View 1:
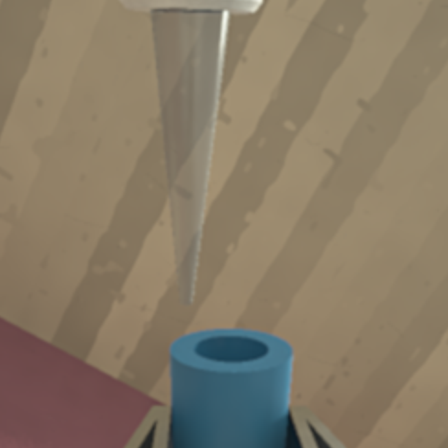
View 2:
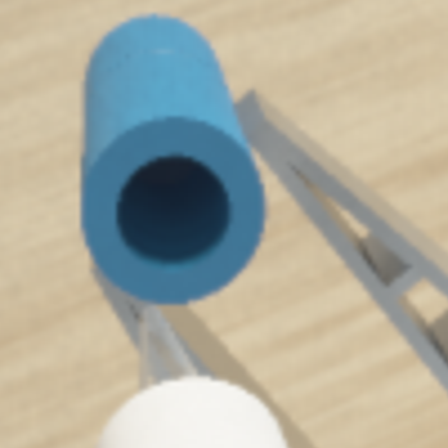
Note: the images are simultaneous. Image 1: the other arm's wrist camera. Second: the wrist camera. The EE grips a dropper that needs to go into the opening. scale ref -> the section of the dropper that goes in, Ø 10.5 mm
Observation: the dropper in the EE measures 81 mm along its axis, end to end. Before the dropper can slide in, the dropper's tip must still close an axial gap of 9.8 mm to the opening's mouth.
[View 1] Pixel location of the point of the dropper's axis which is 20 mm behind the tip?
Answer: (187, 174)
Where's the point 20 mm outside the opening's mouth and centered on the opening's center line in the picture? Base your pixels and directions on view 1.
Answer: (234, 234)
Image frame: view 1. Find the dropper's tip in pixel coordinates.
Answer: (185, 303)
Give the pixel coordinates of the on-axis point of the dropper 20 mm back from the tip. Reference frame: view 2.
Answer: (167, 382)
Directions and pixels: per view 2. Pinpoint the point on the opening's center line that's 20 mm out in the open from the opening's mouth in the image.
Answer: (181, 265)
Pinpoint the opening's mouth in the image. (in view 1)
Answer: (231, 348)
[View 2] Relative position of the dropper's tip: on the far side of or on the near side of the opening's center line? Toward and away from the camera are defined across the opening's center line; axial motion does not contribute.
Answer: far side
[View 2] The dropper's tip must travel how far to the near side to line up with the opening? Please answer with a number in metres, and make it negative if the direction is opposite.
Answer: 0.0085
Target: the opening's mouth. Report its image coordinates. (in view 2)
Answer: (173, 214)
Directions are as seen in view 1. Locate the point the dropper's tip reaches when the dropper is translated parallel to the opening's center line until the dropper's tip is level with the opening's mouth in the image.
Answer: (186, 358)
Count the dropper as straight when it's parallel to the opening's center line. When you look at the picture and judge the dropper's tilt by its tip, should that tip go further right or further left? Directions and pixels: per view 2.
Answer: The tip should go further right.
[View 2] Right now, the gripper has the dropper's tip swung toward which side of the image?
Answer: Left
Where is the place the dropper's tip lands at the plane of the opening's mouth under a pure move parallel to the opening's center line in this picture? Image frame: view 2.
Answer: (148, 287)
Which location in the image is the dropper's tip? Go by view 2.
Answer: (151, 314)
